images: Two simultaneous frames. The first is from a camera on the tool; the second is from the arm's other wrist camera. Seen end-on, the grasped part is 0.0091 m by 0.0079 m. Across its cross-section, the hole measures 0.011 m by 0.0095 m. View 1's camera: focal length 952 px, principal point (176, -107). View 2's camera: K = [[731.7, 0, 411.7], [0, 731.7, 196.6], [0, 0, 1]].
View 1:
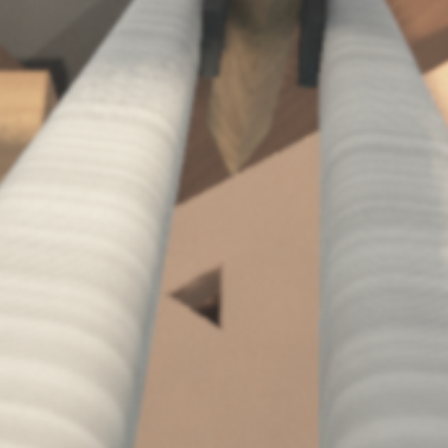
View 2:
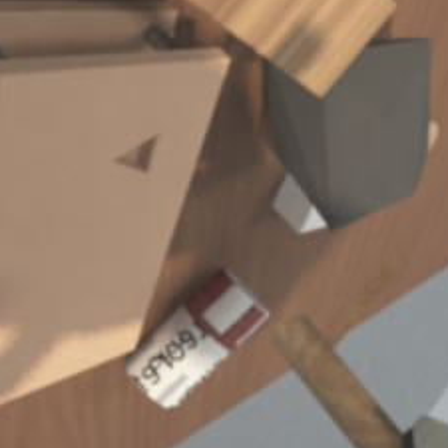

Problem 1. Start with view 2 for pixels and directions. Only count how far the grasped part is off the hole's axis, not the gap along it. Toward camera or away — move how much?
9 mm toward the camera.

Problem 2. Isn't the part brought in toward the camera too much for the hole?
No

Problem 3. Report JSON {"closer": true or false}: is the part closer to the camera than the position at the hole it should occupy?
{"closer": false}

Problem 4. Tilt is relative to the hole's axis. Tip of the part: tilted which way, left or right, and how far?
3° to the right

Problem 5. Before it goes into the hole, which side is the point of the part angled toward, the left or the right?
It's angled toward the right.

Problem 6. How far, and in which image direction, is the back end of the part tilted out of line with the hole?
3° to the left

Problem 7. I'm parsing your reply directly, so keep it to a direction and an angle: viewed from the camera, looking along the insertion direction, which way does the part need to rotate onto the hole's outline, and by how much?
counterclockwise 35°

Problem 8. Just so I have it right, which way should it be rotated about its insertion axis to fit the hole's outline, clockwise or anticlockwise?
Anticlockwise

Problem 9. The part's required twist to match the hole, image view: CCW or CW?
CCW
